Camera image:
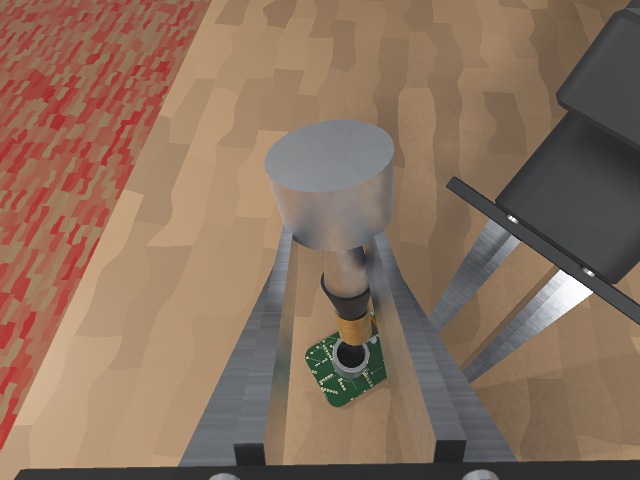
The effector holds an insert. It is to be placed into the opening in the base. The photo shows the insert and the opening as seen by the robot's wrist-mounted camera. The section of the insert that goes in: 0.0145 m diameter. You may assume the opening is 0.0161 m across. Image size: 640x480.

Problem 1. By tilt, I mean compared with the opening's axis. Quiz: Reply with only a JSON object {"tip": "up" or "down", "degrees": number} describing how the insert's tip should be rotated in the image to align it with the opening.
{"tip": "up", "degrees": 16}
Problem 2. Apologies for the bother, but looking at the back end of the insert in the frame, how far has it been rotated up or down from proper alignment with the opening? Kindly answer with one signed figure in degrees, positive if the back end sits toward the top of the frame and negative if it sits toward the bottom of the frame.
+16°
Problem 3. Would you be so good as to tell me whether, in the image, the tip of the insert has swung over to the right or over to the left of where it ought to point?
It has swung 7° over to the right.
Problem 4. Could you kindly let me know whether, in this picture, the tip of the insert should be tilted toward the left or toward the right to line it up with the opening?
The tip should be tilted toward the left.
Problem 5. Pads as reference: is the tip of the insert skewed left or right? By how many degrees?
Right, 7 degrees
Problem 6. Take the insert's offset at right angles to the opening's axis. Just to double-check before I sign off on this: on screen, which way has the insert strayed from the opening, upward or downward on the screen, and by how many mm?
Downward, 5 mm
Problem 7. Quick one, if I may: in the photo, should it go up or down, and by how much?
Up, 5 mm
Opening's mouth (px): x=351, y=353
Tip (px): x=355, y=331
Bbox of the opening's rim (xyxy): [336, 339, 365, 367]
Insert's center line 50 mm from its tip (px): x=343, y=253
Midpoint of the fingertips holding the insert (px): x=331, y=234
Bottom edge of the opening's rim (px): x=351, y=368
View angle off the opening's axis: 15 degrees
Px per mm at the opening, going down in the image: 1.8
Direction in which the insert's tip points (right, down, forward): [0.15, 0.73, 0.67]
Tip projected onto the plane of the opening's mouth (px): x=349, y=362
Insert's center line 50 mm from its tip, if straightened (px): x=364, y=285
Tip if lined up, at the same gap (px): x=356, y=321
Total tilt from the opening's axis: 18 degrees
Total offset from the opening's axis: 5 mm
